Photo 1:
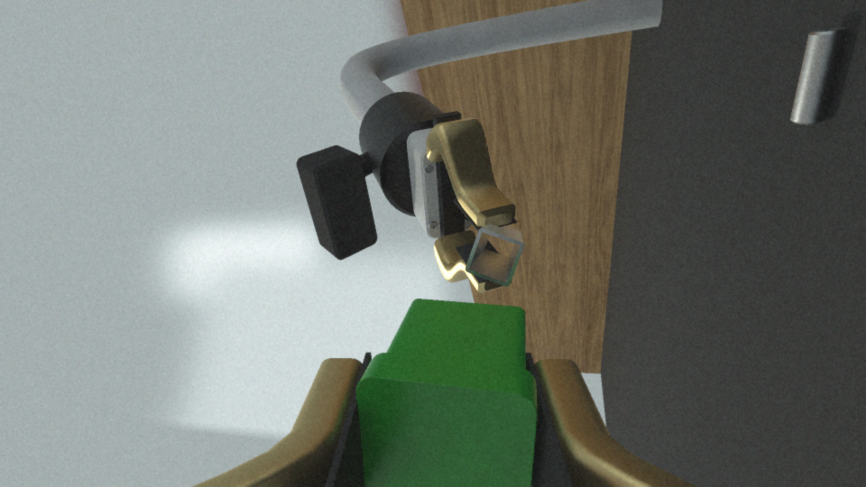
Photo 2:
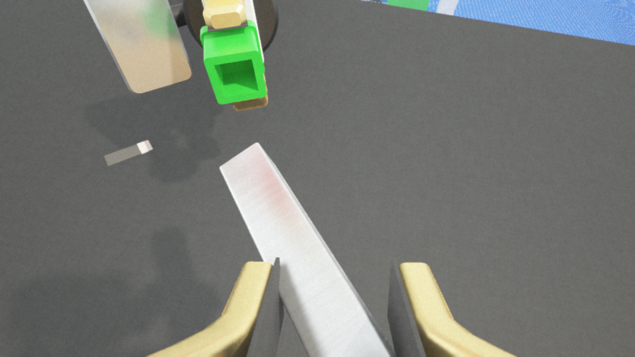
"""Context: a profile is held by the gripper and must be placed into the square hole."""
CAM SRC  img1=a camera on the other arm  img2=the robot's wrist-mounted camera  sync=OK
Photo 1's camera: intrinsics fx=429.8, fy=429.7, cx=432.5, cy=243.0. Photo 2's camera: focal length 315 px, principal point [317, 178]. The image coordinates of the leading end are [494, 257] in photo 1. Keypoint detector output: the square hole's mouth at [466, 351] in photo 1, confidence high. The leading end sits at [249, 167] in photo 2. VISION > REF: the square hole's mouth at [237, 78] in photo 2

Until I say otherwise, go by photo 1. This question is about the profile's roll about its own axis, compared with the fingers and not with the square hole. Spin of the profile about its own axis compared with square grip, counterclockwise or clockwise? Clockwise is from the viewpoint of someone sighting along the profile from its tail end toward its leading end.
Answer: Counterclockwise
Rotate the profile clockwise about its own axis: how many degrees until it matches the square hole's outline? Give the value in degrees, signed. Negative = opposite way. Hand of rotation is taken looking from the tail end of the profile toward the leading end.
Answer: 17
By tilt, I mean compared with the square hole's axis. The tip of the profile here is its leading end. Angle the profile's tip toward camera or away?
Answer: away
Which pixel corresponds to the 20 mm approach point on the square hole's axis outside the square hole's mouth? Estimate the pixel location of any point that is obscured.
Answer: [476, 305]
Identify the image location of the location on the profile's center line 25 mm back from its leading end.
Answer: [497, 250]
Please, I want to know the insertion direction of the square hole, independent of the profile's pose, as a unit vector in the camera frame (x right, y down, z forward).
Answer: [-0.20, 0.34, -0.92]
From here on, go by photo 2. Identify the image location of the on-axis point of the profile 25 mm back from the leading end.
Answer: [279, 221]
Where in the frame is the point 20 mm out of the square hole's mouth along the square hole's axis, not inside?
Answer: [240, 105]
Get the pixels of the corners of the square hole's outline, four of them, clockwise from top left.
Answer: [213, 65], [251, 59], [258, 91], [224, 97]
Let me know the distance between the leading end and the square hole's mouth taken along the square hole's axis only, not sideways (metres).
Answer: 0.0520
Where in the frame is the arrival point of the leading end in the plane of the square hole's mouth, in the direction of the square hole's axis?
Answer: [238, 83]
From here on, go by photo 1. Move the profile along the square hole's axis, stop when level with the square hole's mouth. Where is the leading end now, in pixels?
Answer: [477, 351]
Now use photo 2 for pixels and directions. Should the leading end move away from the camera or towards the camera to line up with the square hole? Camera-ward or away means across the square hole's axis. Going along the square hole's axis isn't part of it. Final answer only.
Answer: Towards
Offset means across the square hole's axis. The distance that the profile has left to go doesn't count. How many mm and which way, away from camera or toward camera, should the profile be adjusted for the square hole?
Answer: 2.3 mm toward the camera.
